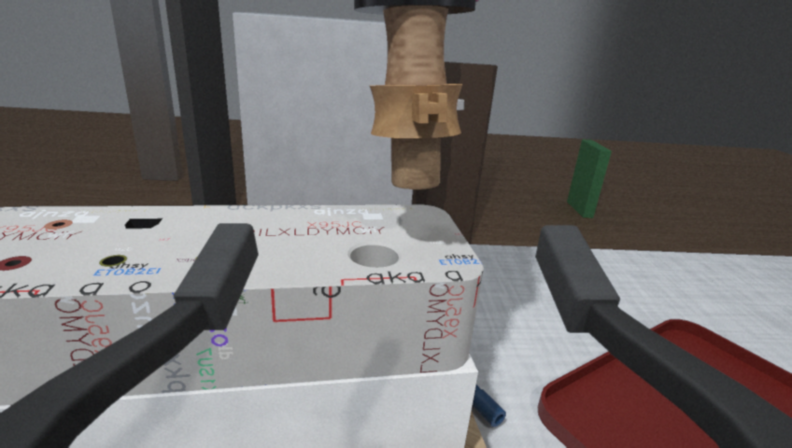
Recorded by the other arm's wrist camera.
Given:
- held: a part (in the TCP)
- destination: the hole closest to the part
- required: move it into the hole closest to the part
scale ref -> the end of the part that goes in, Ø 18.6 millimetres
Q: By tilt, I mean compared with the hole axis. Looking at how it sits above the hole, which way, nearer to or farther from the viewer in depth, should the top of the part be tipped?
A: Toward the viewer
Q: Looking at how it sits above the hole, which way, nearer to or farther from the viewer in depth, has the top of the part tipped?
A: Away from the viewer
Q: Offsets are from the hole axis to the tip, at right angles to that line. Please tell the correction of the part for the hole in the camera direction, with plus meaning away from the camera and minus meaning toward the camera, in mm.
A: -10 mm
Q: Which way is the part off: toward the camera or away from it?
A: Away from the camera, 10 mm.
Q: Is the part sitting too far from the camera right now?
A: Yes
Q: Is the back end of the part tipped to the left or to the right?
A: left
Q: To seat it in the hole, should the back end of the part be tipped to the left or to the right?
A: right
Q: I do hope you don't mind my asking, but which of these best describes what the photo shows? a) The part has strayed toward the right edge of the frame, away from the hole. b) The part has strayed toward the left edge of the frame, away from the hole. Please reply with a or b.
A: a
